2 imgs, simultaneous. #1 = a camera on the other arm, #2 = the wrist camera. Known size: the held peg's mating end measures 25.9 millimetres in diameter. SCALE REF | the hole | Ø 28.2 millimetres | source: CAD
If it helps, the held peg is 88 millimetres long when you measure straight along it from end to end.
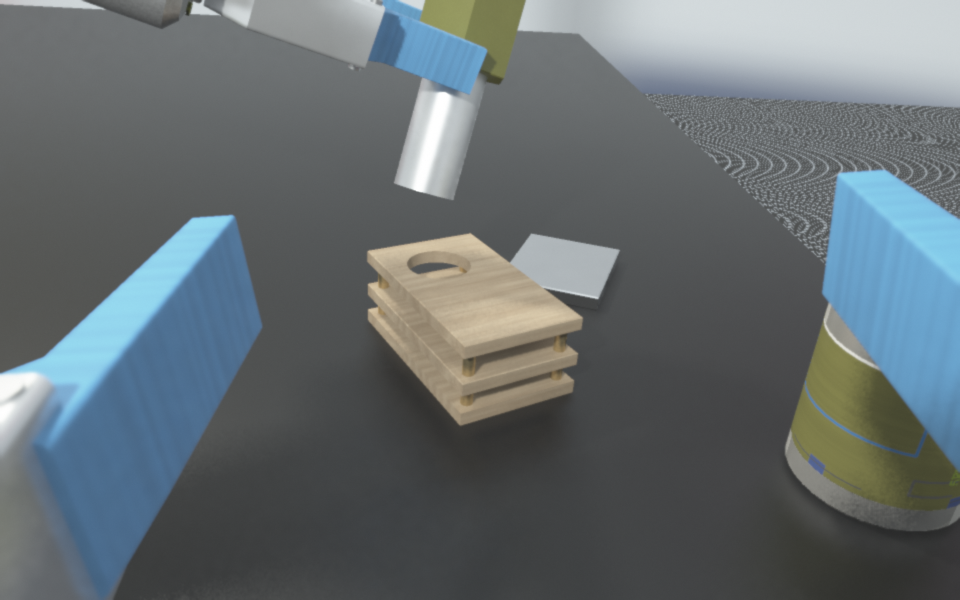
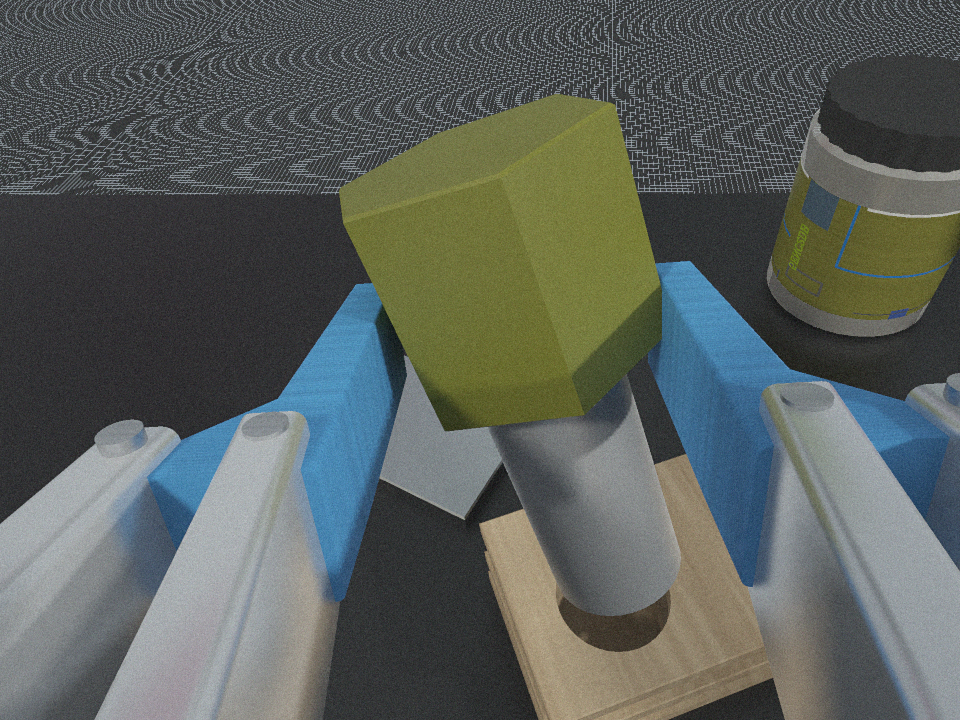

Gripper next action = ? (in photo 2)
Tilt the held peg's upper end 19° right and 12° towards the camera, pivoting on its tip. Move the held peg 7.7 mm away from the camera. Then push it straight in.
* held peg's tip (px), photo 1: (423, 191)
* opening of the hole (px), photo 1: (439, 264)
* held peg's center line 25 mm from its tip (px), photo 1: (439, 133)
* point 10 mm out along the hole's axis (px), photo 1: (439, 243)
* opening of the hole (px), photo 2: (612, 593)
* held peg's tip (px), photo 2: (616, 561)
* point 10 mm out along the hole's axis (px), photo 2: (614, 576)
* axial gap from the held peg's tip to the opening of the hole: 33.3 mm
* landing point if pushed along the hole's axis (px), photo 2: (607, 623)
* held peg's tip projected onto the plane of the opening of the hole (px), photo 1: (421, 262)
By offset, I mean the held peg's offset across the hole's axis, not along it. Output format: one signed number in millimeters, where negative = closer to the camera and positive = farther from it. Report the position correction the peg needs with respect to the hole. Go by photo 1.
-0.8
